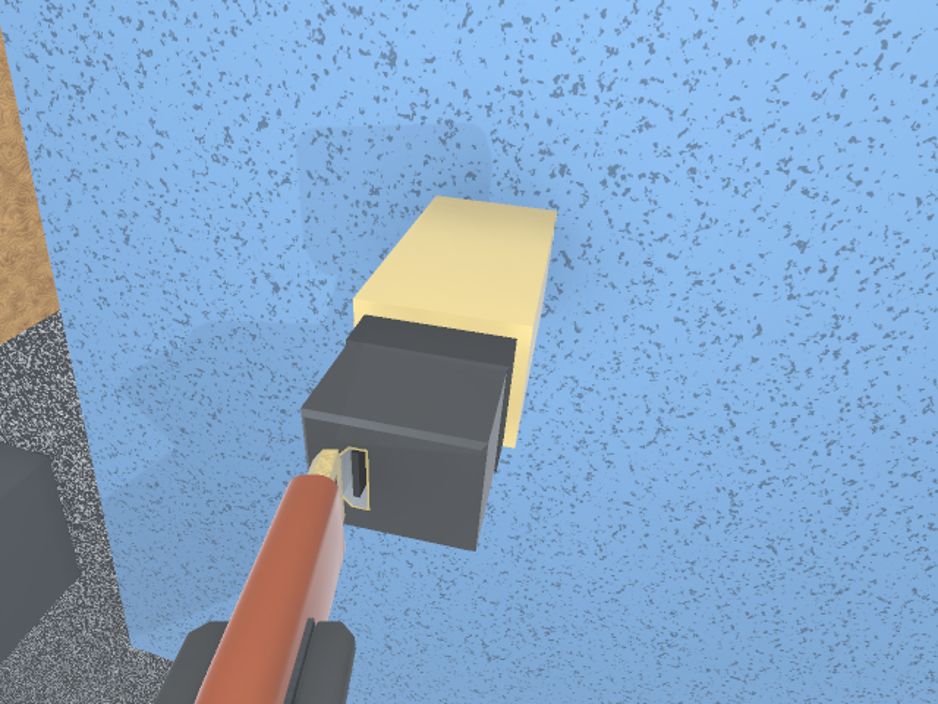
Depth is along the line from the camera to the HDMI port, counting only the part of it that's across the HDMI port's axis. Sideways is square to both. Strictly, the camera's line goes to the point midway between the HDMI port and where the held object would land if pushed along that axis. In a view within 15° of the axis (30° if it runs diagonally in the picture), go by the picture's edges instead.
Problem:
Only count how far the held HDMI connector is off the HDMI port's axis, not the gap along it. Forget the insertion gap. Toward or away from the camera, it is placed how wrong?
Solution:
Too much toward the camera
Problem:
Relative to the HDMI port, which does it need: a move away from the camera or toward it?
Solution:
away
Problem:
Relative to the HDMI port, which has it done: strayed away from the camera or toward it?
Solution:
toward
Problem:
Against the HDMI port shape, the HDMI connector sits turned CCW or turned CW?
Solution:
CCW
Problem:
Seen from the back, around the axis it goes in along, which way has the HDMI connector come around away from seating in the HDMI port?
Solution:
Counterclockwise
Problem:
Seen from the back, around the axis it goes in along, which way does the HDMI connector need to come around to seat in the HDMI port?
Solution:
Clockwise
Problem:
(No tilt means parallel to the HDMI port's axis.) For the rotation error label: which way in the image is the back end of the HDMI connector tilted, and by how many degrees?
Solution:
Right, 7°
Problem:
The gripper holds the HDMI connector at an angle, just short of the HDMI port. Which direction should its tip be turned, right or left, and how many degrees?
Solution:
Right, 7 degrees
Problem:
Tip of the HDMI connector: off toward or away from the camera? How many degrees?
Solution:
Away, 12°
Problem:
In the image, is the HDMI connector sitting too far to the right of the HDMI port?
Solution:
No
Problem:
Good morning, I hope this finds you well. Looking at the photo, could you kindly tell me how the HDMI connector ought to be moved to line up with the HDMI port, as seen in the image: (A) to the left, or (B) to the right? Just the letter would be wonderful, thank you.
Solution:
B
